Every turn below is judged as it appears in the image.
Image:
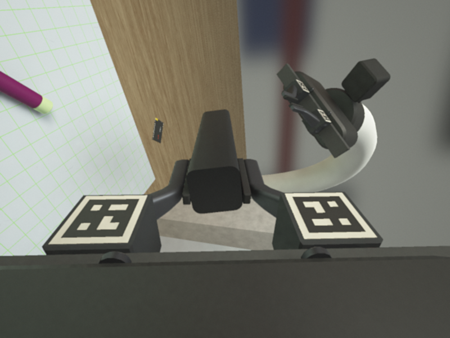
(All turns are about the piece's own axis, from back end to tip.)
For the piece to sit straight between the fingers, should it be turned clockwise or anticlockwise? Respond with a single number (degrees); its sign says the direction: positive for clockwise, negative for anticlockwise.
7
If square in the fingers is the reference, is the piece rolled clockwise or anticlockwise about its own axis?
anticlockwise
